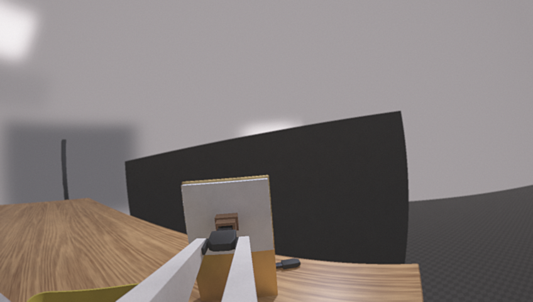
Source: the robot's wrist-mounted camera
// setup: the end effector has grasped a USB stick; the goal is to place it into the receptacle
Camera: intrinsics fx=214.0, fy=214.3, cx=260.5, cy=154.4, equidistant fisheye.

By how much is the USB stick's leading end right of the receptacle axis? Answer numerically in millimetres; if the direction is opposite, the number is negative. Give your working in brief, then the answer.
Leading end at (225, 230), receptacle at (225, 228)
Gap along the axis ≈ 6.6 mm
Pushed straight in, it lands at (225, 228)
Its miss has a component of 0.0 px left
Scale that way ≈ 1.19 px/mm
Offset = 0.0 / 1.19 = 0.0 mm
Answer: 0.0
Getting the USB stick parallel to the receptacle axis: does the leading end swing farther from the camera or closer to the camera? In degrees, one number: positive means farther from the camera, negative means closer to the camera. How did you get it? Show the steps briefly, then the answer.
If it were straight, the USB stick would be seen about 18° from end-on
It's seen about 17° from end-on
Its tail end leans 18 - 17 = 1° closer to the camera, so its leading end points farther from the camera
Answer: -1
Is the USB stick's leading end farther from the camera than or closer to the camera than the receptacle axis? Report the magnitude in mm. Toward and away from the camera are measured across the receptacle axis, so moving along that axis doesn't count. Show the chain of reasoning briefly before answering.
Leading end at (225, 230), receptacle at (225, 228)
Gap along the axis ≈ 6.6 mm
Pushed straight in, it lands at (225, 228)
Its miss has a component of 0.1 px closer to the camera
Scale that way ≈ 1.12 px/mm
Offset = 0.1 / 1.12 = 0.1 mm
Answer: Closer, 0.1 mm
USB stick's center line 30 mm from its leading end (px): (222, 243)
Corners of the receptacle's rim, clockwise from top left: (218, 226), (232, 225), (233, 230), (218, 231)
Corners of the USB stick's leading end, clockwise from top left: (217, 228), (232, 227), (232, 232), (218, 233)
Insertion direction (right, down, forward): [-0.09, 0.06, 0.99]
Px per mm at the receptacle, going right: 1.2
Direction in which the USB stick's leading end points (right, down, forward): [-0.10, 0.06, 0.99]
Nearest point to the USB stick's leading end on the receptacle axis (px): (225, 230)
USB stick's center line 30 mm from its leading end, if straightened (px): (222, 243)
